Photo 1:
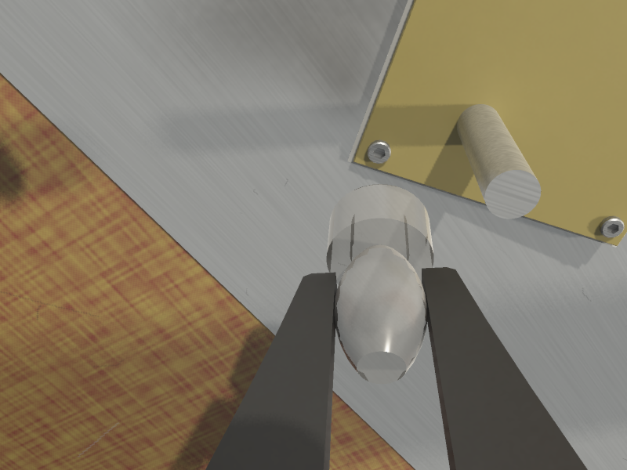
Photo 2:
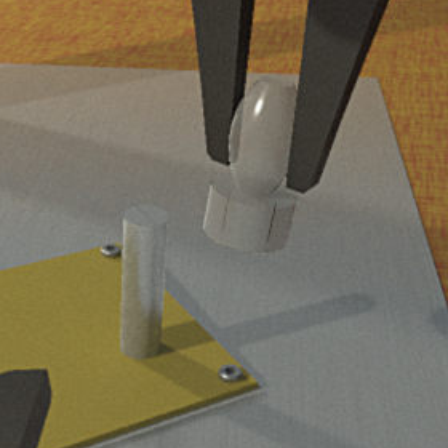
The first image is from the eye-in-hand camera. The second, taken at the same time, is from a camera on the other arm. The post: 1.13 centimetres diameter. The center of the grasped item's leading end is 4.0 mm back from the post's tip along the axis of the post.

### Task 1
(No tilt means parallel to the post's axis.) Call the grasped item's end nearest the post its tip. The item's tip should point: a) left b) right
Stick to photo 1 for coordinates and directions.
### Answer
a

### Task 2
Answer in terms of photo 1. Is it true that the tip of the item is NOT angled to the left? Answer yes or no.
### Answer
yes

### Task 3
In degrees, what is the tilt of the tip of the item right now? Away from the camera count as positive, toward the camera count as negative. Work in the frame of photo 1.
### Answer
-7°

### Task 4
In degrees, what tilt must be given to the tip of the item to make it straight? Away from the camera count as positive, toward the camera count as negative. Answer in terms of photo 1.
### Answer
+7°

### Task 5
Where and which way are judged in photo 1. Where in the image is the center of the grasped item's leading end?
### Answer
(379, 224)

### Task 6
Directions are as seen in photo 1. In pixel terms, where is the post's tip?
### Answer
(512, 194)

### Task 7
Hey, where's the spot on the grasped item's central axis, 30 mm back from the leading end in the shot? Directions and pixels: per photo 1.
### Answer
(380, 331)

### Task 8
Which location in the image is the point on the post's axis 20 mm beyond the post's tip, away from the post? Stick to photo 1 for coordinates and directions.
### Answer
(537, 245)

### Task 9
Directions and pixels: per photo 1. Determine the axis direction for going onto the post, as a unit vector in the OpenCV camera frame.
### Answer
[0.06, -0.50, 0.86]

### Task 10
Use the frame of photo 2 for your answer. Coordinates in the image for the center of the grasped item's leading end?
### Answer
(245, 234)

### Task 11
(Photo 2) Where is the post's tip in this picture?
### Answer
(146, 215)

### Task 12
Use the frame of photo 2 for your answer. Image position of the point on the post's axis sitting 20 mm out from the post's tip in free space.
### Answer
(149, 143)

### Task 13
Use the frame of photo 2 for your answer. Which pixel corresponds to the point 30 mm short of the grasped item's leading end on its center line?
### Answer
(270, 114)

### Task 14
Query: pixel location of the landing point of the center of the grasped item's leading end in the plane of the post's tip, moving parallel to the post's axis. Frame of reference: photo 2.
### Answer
(243, 248)

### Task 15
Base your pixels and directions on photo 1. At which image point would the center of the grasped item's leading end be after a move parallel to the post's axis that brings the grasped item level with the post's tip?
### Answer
(378, 215)
